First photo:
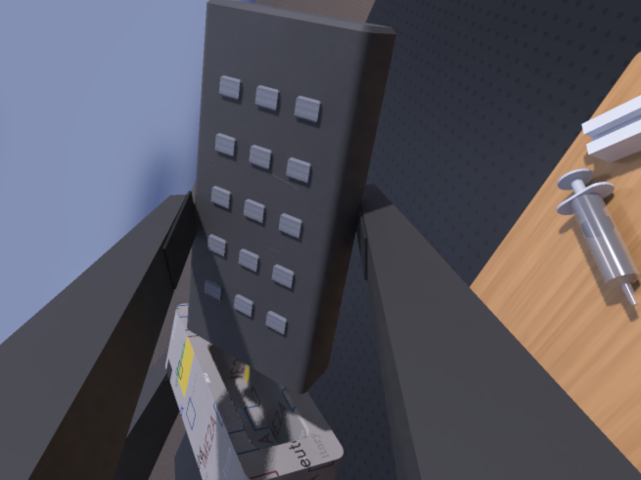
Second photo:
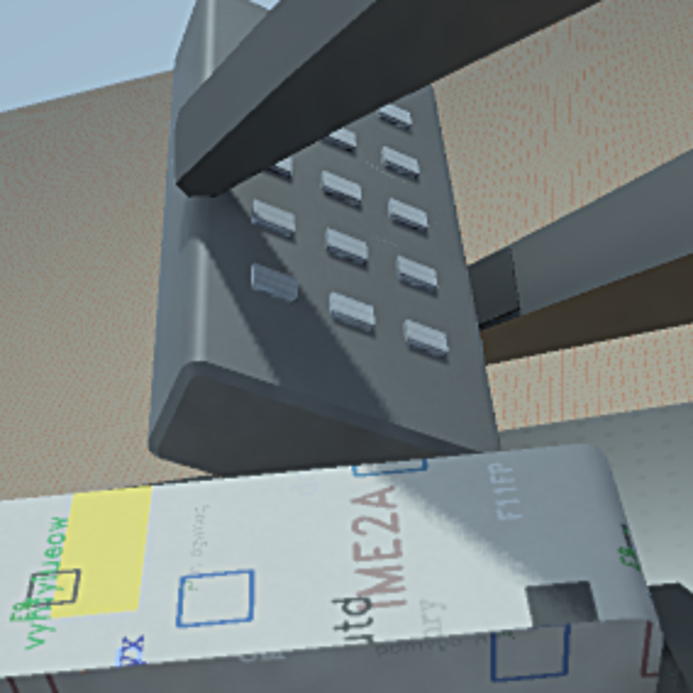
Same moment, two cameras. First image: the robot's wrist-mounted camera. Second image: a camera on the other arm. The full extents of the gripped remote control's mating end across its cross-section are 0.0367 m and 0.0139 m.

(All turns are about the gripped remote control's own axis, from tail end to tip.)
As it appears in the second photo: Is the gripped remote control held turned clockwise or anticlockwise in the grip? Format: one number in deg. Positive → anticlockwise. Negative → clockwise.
31
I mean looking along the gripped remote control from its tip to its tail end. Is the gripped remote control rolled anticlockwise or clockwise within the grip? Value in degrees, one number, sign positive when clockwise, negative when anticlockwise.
-31
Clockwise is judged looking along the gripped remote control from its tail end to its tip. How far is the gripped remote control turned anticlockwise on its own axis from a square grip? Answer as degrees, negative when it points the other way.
-31
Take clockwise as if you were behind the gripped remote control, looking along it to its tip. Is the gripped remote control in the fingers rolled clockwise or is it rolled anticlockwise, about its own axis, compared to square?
Clockwise
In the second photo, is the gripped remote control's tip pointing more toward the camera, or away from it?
Toward
